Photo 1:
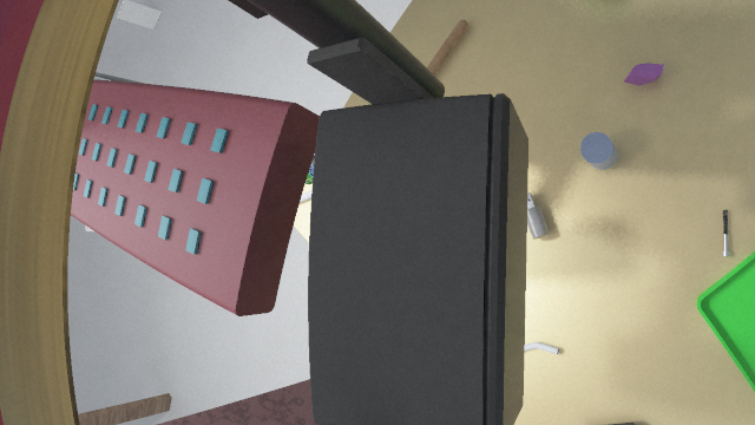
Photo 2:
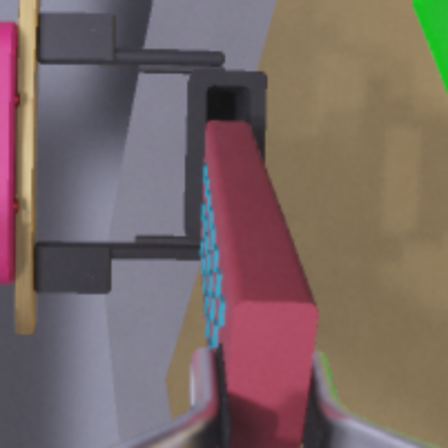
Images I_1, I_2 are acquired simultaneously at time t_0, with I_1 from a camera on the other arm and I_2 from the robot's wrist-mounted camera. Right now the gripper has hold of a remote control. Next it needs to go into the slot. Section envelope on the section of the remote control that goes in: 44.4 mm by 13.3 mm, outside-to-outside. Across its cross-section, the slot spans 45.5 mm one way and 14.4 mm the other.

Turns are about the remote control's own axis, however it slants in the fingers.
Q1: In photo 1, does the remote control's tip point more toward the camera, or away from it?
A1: Toward
